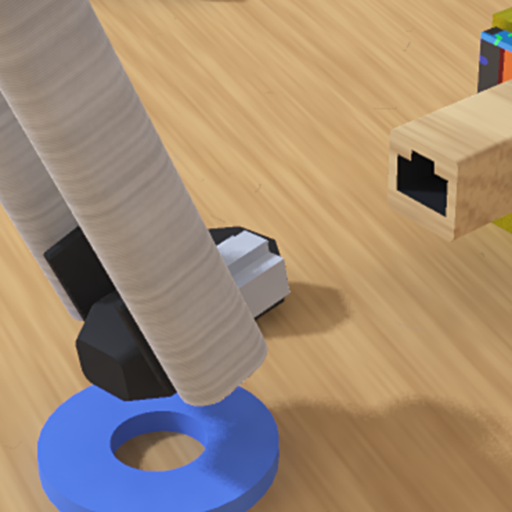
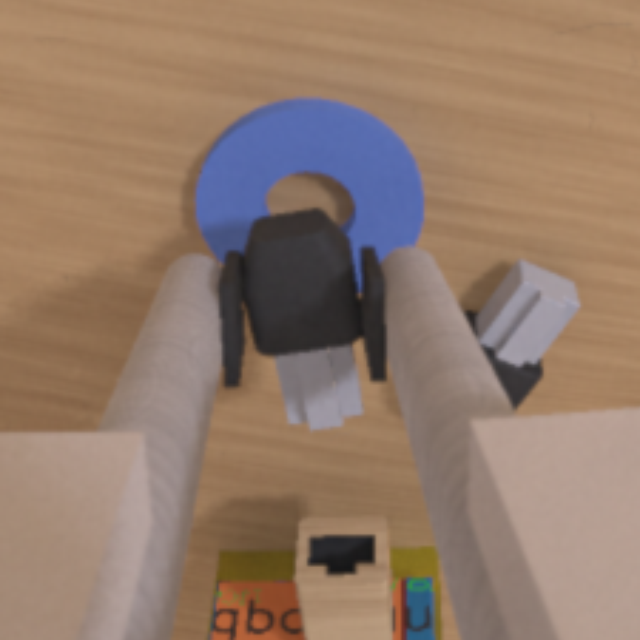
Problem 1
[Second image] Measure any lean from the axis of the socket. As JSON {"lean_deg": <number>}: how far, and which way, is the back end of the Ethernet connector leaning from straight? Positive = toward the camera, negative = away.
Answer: {"lean_deg": -6.8}

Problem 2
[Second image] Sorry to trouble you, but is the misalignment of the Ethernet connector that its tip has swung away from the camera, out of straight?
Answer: No

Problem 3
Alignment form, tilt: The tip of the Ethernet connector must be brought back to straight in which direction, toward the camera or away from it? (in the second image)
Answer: The tip must be brought back 6.8° away from the camera.

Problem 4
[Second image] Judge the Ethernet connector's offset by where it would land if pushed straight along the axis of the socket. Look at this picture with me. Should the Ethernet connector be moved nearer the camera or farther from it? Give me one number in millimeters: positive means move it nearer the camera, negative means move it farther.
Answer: +1.1 mm

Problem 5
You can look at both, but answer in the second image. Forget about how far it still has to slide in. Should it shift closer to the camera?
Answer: Yes

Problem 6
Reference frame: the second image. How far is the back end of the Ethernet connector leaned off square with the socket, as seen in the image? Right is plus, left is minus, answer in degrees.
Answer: -3.9°

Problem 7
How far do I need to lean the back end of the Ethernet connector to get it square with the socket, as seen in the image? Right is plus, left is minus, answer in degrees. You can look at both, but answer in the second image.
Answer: 3.9°

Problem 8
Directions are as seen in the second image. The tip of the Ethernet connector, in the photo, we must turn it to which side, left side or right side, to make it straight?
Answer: left

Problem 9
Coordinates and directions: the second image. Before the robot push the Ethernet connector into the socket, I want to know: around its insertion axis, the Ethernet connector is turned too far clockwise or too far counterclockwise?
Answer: Too far counterclockwise

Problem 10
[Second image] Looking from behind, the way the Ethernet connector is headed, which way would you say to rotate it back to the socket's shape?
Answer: Clockwise.

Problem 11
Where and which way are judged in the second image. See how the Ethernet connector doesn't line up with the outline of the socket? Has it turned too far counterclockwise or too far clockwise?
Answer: counterclockwise
